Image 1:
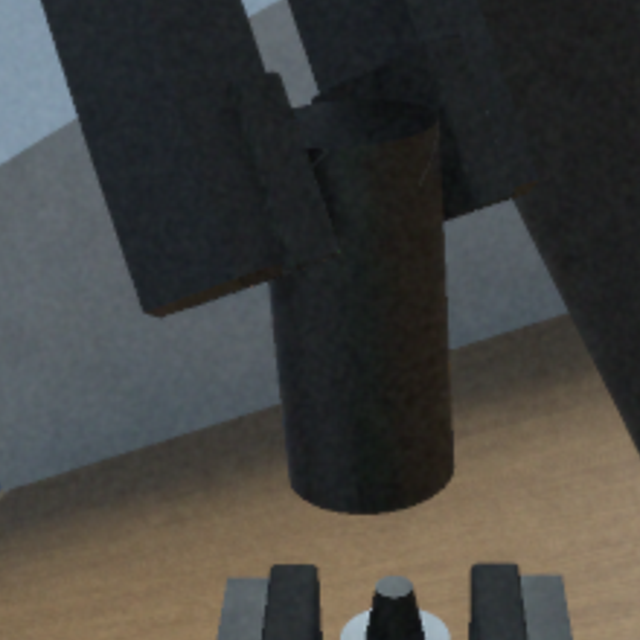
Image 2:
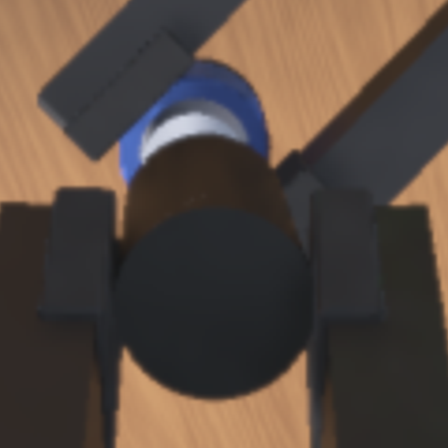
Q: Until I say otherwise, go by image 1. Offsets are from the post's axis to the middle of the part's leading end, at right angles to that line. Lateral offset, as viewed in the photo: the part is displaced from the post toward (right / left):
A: Left
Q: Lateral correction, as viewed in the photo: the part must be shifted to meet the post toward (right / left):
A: Right
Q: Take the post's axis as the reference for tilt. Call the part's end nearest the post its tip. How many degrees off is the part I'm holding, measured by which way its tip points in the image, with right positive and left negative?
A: 3°
